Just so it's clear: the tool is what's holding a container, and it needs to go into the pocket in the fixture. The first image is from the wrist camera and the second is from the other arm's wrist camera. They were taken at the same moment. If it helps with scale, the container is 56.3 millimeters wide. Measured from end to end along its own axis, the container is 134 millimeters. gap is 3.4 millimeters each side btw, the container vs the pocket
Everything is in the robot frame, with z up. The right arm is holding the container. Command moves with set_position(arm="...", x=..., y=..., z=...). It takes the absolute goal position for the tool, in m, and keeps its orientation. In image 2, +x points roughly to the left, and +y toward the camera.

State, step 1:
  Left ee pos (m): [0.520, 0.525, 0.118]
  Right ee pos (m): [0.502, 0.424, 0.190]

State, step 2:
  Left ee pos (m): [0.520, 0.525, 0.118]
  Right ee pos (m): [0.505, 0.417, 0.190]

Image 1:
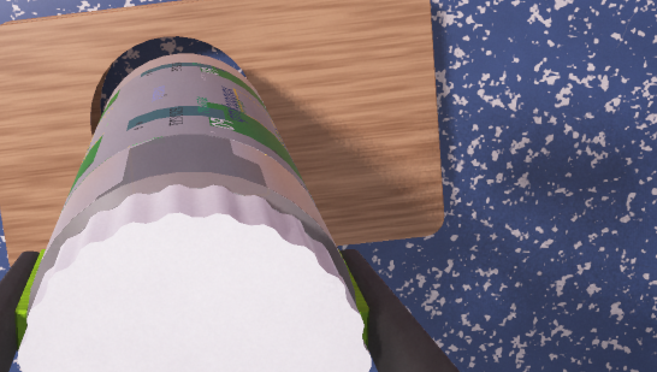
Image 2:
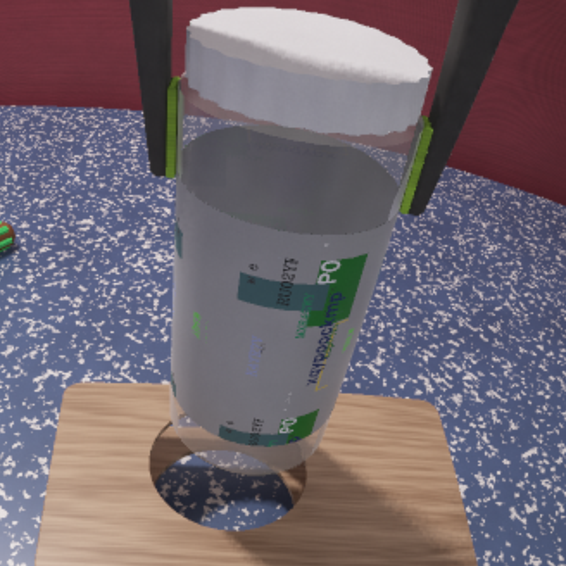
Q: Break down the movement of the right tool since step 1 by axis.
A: [0.003, -0.007, 0.000]
